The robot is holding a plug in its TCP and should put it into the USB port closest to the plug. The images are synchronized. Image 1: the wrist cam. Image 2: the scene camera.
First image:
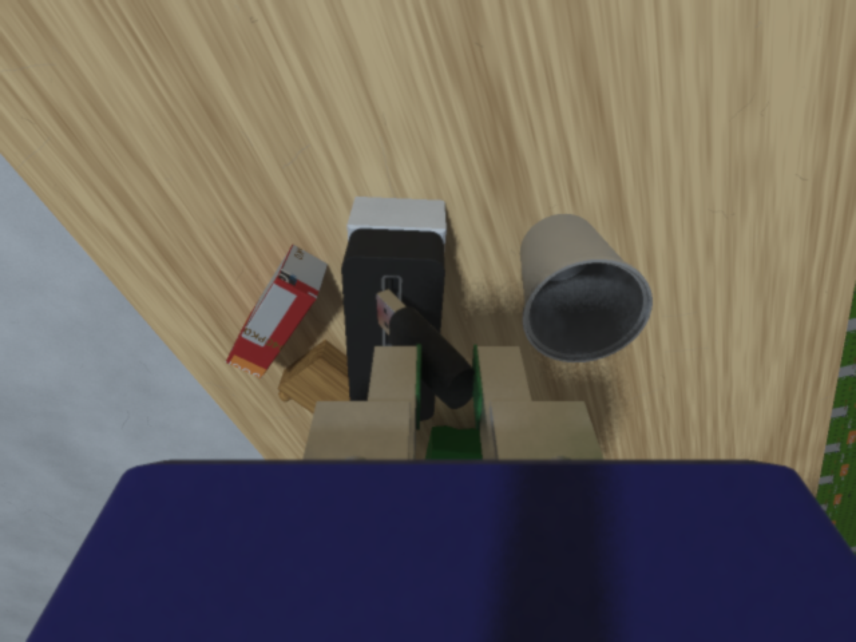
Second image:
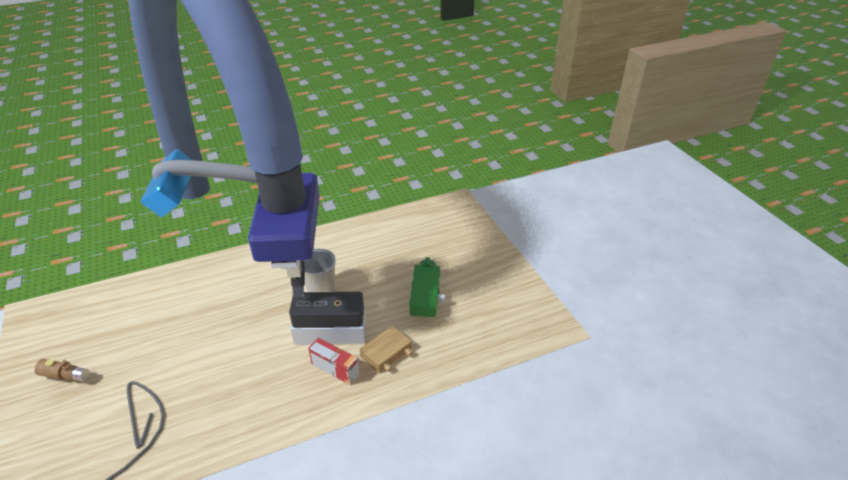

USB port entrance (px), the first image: (391, 292)
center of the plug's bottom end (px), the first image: (383, 306)
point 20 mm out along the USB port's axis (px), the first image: (388, 328)
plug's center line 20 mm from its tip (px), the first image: (416, 341)
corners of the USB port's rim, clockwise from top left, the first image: (384, 277), (399, 277), (398, 308), (384, 307)
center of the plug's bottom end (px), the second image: (298, 296)
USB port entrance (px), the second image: (303, 303)
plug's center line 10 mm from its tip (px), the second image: (298, 287)
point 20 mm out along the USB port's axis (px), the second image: (300, 290)
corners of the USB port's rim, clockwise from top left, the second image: (297, 301), (309, 301), (308, 305), (297, 305)
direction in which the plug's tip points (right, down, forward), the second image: [0.01, 0.99, 0.15]
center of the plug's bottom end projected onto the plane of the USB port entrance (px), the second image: (300, 304)
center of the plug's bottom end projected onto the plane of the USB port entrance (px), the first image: (386, 285)
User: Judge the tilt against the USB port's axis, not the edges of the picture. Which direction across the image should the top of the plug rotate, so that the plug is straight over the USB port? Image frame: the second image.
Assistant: Left
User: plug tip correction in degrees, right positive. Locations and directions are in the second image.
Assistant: 8
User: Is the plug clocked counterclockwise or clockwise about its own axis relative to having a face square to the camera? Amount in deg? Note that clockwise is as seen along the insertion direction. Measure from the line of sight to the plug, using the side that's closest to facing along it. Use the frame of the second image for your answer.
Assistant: Can't tell exactly from this view: somewhere between 28° clockwise and 3° counterclockwise. I'd look again from closer, or from another side.
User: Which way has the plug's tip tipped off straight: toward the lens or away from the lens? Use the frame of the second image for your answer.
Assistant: Toward the lens, by 32°.
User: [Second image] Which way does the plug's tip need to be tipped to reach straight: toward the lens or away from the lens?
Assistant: Away from the lens, by 32°.
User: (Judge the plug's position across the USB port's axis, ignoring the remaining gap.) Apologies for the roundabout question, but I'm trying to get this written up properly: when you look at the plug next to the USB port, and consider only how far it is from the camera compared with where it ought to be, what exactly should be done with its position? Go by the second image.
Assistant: Move it farther from the camera
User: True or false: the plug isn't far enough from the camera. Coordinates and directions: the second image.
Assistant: True
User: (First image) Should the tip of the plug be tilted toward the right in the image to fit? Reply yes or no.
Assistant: yes
